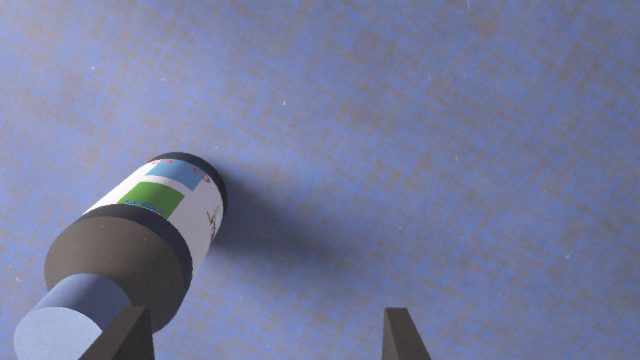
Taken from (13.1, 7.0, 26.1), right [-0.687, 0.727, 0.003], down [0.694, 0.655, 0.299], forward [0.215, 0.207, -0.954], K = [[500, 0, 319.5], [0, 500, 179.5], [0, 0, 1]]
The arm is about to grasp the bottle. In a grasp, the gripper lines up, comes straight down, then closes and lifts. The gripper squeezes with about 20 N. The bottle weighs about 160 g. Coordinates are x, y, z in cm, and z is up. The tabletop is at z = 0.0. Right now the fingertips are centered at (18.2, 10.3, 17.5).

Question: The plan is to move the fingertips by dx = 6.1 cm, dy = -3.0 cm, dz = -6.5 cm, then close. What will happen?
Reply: It's held firmly, and lifts cleanly.

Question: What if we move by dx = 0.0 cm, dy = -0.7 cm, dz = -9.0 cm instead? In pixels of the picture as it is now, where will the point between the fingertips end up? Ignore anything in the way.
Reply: (276, 178)

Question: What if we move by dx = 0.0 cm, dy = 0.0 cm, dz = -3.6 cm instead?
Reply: (280, 256)

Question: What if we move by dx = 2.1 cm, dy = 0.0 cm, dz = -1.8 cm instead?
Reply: (216, 347)

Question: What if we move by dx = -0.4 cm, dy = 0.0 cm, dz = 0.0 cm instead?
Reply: (281, 323)

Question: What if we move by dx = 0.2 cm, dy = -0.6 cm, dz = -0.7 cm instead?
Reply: (242, 304)
